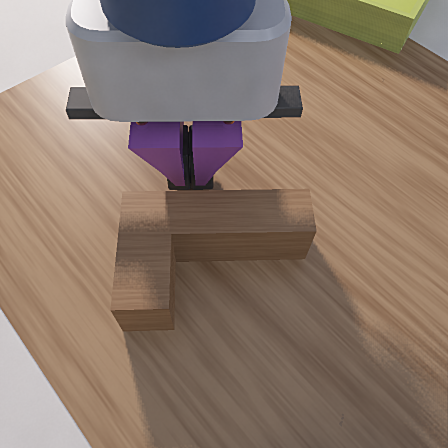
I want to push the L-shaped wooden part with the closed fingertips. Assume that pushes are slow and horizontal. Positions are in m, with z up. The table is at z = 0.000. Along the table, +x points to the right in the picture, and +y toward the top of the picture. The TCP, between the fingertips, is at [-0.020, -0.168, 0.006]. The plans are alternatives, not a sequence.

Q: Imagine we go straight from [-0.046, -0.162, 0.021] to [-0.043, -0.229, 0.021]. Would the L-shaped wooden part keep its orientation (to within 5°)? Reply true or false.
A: false

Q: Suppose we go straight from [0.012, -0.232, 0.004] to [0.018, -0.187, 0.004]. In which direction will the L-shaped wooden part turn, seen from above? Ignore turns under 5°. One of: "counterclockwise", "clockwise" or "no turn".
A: counterclockwise

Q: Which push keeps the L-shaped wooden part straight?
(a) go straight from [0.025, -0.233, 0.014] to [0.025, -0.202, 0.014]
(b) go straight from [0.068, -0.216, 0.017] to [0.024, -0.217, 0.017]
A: (b)
